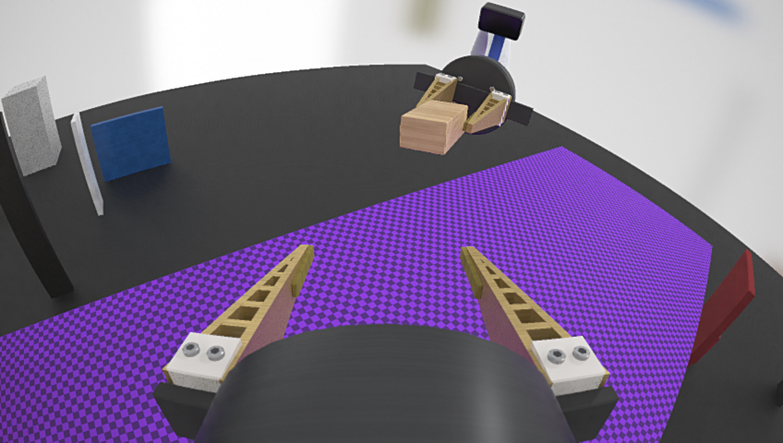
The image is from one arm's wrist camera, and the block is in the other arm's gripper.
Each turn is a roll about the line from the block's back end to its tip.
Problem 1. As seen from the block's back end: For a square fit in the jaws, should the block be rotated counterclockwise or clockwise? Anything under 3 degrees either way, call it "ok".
counterclockwise
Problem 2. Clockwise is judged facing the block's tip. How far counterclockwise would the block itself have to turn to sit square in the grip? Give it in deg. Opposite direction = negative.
-9
